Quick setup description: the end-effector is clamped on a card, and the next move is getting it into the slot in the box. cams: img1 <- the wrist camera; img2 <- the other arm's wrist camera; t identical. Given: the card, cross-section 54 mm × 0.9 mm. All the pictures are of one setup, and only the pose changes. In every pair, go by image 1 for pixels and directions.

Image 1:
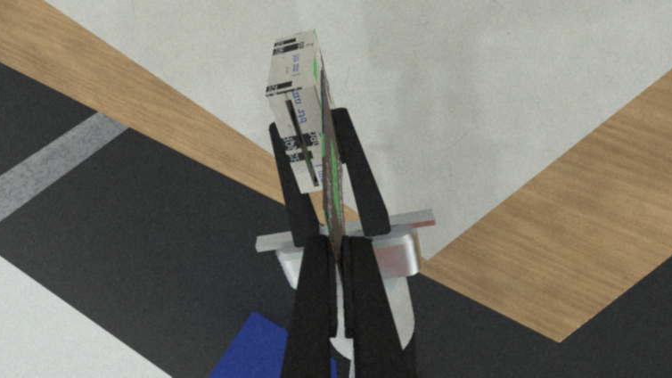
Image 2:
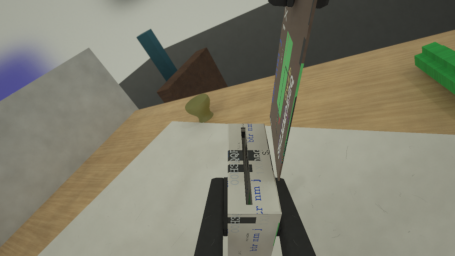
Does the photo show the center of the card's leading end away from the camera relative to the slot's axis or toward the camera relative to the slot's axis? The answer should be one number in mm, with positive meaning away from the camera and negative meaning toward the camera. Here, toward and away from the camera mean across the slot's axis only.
-16.1

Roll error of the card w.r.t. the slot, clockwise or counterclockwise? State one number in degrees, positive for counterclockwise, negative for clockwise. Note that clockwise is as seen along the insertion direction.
-3

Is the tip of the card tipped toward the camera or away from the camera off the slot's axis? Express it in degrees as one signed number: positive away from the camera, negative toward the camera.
0
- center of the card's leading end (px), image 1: [331, 119]
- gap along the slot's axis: 0.1 mm

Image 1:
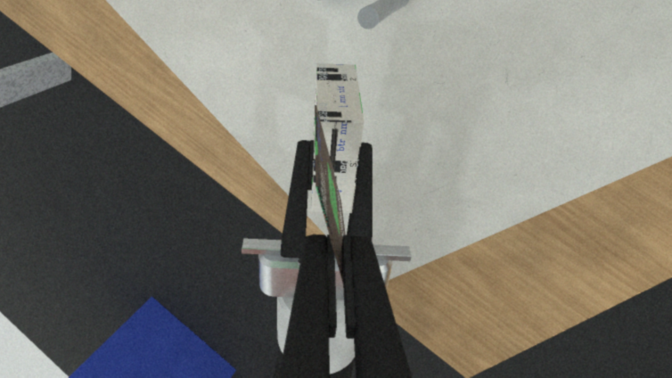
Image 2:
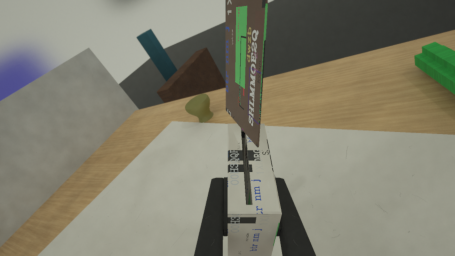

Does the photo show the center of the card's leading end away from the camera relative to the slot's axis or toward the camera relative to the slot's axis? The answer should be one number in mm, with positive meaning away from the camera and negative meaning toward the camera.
-18.2

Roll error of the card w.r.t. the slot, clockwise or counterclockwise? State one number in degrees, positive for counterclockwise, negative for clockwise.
17

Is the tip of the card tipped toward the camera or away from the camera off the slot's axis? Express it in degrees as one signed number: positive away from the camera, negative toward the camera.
15
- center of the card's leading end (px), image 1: [328, 155]
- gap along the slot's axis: 9.1 mm

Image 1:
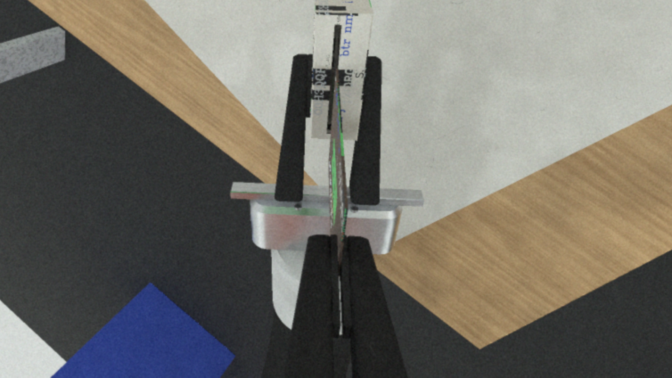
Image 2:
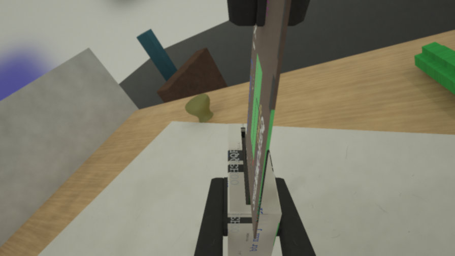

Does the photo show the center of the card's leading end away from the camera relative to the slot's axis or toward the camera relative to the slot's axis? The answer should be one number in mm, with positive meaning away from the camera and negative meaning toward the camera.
17.9

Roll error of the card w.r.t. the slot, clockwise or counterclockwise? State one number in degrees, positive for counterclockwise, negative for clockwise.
0

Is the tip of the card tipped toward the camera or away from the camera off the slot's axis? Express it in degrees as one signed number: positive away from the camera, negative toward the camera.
0
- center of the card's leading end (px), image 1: [332, 119]
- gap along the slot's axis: 2.1 mm
